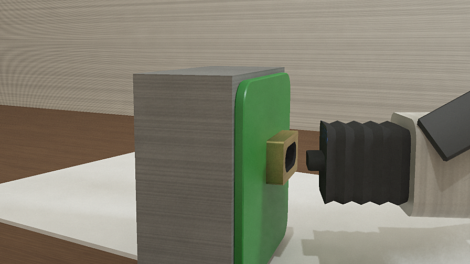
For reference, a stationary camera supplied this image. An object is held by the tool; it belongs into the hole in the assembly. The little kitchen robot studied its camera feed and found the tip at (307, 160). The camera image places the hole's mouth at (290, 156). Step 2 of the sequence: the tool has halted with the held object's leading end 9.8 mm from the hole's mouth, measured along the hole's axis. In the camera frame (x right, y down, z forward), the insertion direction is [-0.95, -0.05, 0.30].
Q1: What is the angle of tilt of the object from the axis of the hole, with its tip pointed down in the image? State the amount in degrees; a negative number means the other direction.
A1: 3.1
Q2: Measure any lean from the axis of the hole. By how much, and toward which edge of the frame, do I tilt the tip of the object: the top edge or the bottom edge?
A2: 3.1° toward the top edge
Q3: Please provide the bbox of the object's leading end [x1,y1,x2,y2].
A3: [305, 150, 308, 170]
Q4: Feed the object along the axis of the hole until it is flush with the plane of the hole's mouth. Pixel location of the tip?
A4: (288, 158)
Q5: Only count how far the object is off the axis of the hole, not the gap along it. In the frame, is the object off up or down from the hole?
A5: down
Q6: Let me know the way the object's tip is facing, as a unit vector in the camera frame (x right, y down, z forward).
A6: [-1.00, -0.01, 0.08]
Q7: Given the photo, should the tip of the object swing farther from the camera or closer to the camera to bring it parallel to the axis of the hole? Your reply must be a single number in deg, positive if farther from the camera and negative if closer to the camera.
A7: 12.7
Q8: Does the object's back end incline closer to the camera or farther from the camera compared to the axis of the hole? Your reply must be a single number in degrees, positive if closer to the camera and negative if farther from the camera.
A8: -12.7
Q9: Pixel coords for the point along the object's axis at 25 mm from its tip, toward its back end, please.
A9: (356, 160)
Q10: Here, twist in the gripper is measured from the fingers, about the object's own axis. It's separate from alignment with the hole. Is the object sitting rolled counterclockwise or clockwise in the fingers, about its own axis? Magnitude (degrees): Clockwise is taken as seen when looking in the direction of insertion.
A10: 29.2 degrees counterclockwise
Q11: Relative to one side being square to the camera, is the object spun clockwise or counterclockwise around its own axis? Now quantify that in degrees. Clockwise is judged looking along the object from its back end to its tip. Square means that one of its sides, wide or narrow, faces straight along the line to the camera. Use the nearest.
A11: 9.8 degrees counterclockwise
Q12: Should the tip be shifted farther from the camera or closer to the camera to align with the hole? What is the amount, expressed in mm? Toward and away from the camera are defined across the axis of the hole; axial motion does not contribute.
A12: Hard to tell from this view: somewhere between 4.0 mm farther and 16.0 mm farther. I'd look again from closer, or from another side.
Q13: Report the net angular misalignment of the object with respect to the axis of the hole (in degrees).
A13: 13.1
